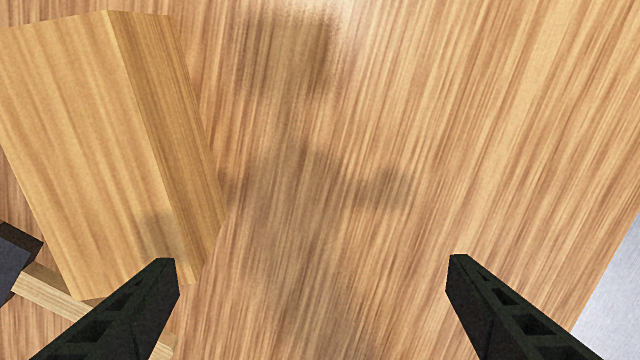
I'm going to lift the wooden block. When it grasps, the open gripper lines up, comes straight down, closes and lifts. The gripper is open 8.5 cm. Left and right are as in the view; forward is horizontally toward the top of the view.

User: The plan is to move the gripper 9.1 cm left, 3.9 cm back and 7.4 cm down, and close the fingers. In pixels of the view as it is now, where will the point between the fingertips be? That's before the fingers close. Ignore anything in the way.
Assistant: [136, 258]

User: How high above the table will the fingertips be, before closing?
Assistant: 4.8 cm

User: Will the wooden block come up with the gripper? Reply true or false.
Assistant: true
